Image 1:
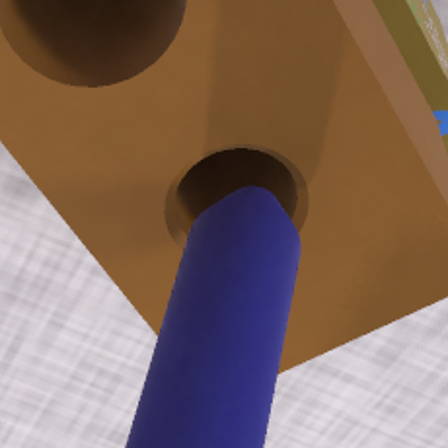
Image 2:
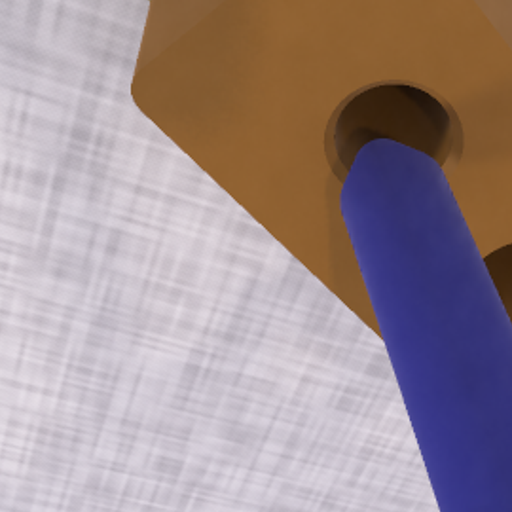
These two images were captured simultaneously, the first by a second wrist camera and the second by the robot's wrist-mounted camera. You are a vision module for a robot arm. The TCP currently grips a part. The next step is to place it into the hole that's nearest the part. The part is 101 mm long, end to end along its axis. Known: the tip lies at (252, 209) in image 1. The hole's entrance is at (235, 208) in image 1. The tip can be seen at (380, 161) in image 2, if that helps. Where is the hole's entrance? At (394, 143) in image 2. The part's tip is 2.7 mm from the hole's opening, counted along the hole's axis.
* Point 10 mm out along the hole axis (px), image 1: (238, 244)
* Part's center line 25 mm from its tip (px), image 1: (229, 306)
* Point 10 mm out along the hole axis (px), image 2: (396, 178)
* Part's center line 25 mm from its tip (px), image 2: (415, 250)
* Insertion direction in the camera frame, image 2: [-0.05, -0.72, 0.69]
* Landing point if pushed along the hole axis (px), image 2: (380, 152)
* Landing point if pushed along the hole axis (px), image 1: (251, 200)
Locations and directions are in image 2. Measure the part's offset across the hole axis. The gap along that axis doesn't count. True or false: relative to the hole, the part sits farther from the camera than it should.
True
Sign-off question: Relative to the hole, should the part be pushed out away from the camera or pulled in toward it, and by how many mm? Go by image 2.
In toward the camera, 1.5 mm
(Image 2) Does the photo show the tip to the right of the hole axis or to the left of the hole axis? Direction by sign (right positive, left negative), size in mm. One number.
-2.3
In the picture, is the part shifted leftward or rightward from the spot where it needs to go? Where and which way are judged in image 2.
It's shifted leftward.
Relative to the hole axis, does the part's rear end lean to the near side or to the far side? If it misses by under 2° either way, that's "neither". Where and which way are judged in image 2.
neither
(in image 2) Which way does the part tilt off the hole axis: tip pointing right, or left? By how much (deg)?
11° left
